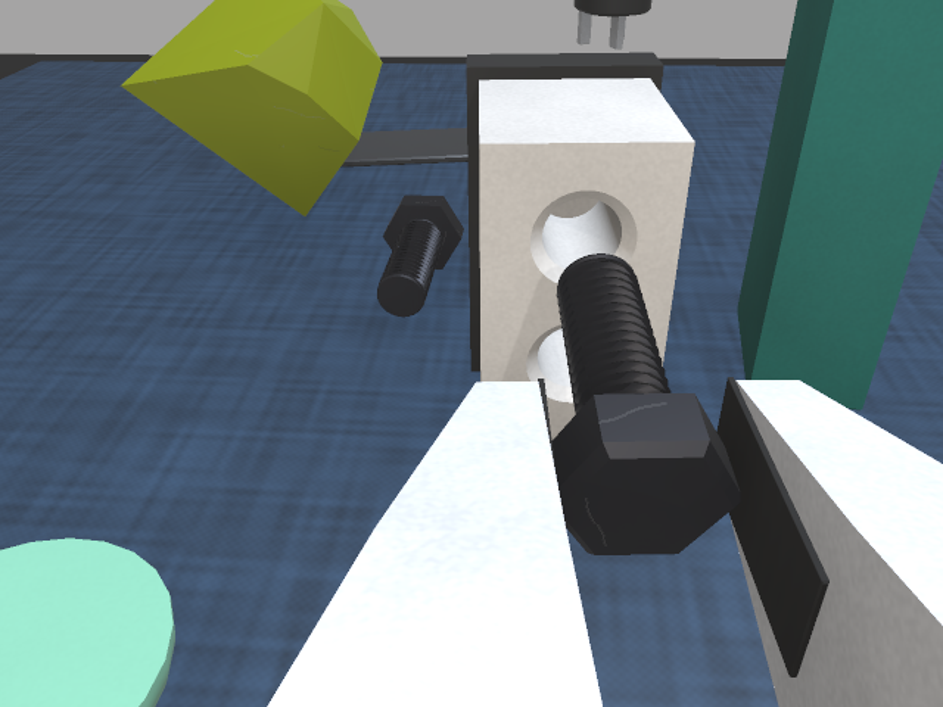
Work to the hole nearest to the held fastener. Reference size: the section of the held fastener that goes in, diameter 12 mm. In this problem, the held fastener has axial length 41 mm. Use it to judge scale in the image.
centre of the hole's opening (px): (583, 241)
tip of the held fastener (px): (596, 285)
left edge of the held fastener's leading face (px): (558, 295)
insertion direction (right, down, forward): [0.01, -0.55, 0.84]
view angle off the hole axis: 26°
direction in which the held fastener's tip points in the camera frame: [-0.01, -0.65, 0.76]
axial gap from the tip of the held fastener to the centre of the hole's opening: 9.1 mm
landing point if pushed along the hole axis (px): (588, 257)
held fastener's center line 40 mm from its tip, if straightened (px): (644, 467)

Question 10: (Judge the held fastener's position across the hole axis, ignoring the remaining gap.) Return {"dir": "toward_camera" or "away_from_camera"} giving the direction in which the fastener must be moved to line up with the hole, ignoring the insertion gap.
{"dir": "toward_camera"}

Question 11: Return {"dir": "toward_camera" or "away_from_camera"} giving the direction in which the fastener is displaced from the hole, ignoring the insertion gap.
{"dir": "away_from_camera"}

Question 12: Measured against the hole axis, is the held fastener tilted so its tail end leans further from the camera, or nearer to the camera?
further
